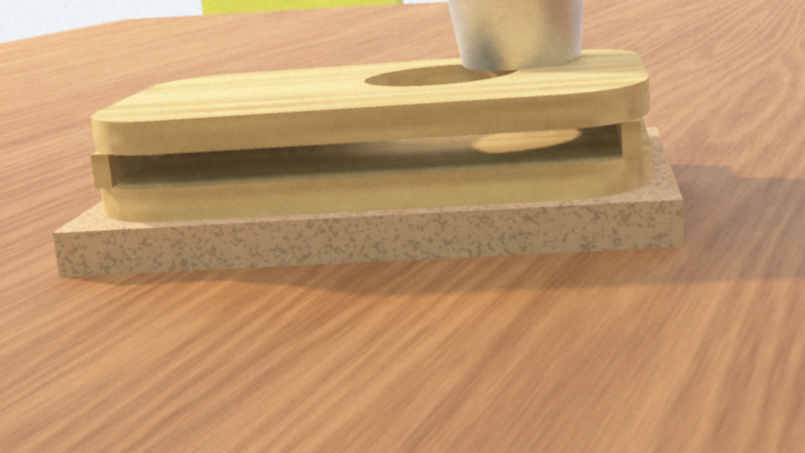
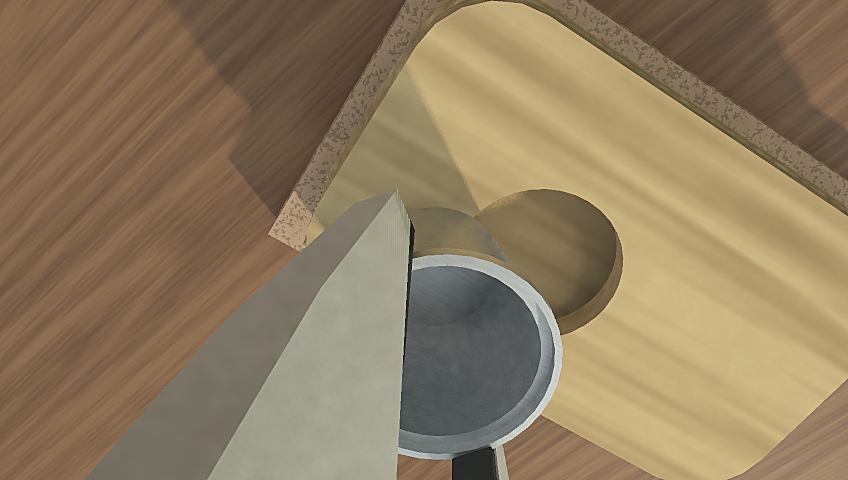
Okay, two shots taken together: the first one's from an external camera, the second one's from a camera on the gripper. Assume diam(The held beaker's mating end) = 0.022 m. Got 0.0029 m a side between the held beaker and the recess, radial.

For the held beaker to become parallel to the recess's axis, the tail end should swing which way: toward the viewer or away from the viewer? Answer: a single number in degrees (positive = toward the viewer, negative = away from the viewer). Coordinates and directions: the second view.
-1.7
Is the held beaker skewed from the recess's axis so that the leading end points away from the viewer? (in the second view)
yes
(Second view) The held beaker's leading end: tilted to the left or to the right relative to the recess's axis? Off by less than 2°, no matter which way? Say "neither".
left
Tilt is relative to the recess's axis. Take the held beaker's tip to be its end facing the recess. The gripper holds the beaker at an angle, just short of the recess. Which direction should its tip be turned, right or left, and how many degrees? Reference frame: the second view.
Right, 3.3 degrees
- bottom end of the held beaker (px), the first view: (521, 58)
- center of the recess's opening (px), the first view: (440, 74)
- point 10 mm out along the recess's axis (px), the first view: (436, 18)
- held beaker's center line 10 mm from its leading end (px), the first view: (516, 4)
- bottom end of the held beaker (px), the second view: (434, 269)
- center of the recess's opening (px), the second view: (537, 267)
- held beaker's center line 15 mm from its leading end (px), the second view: (438, 314)
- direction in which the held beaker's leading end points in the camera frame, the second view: [-0.03, -0.40, 0.91]
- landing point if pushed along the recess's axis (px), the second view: (434, 267)
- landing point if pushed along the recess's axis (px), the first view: (521, 63)
